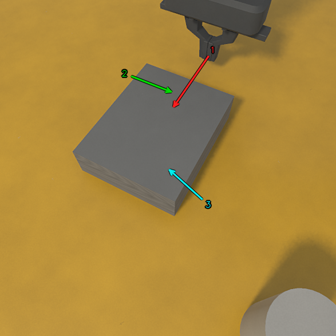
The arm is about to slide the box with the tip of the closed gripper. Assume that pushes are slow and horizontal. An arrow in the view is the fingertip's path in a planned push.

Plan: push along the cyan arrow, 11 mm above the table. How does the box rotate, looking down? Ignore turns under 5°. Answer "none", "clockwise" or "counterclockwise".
clockwise
